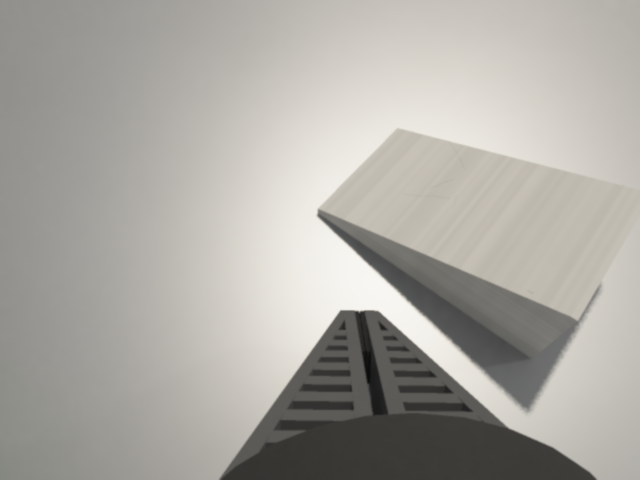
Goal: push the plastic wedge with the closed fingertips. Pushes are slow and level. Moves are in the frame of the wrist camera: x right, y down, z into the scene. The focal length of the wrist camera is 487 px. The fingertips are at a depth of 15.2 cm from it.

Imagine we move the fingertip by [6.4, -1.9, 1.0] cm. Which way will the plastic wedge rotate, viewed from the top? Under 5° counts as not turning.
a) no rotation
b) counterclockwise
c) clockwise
b

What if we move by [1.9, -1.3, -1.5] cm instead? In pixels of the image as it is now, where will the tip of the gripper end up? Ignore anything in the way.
[431, 286]

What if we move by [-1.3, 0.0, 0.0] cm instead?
[315, 324]

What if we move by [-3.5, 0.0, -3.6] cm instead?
[223, 351]
